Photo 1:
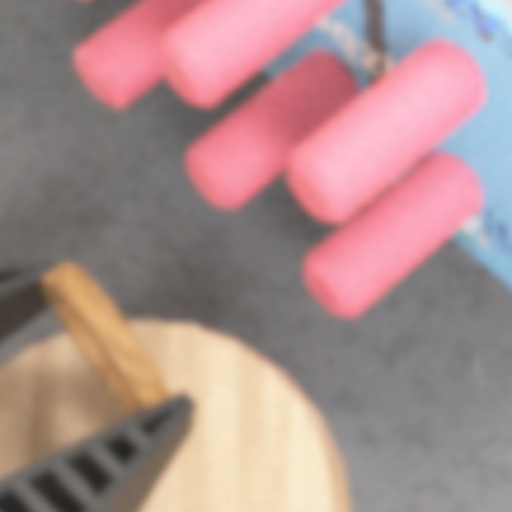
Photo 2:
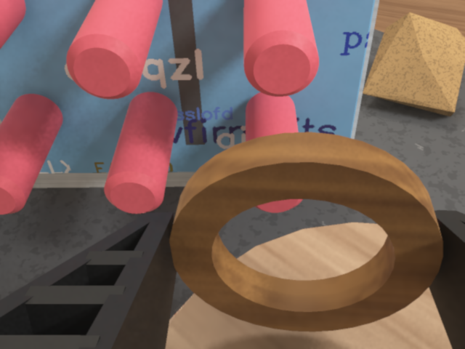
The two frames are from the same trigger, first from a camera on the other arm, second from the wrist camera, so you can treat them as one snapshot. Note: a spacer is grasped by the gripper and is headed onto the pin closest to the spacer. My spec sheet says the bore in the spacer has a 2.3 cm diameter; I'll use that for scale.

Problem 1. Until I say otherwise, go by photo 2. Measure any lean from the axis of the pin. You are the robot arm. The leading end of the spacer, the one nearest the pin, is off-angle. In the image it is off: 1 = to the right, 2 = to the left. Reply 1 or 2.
1
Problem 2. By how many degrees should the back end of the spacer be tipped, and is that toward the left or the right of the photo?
4.7°, toward the right.
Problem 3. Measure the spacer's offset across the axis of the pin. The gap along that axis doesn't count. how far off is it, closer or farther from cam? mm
closer, 2.3 mm
